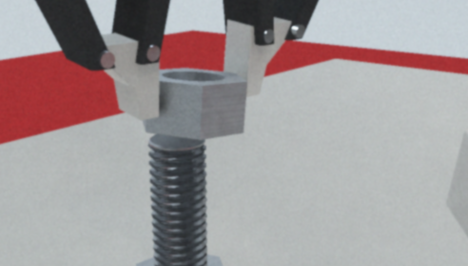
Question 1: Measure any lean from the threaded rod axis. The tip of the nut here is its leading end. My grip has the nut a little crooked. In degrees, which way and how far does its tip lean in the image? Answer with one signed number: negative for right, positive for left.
4°
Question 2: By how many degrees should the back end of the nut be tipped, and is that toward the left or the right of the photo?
4°, toward the left.
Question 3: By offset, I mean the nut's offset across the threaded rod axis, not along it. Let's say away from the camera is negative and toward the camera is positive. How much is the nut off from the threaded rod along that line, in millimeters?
-2 mm
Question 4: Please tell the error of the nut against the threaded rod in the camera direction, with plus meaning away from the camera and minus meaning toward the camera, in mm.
+2 mm
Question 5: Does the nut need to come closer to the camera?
Yes.
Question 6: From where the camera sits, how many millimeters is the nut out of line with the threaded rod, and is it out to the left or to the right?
5 mm, to the right
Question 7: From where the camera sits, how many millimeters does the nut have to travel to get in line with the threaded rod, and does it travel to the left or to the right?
5 mm, to the left
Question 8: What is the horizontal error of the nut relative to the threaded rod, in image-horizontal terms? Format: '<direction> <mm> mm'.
right 5 mm
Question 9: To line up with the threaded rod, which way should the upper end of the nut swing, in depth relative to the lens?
Toward the lens
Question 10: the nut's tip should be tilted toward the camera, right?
no
